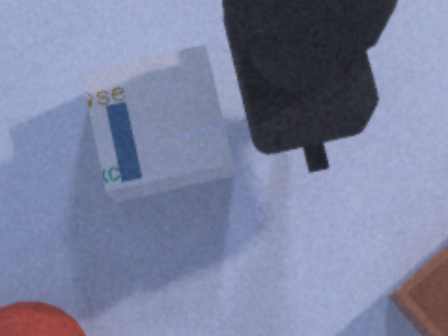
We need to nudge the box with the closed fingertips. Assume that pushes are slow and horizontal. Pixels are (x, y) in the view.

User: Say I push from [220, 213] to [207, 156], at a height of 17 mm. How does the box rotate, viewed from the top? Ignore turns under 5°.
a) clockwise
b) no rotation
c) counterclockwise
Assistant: c
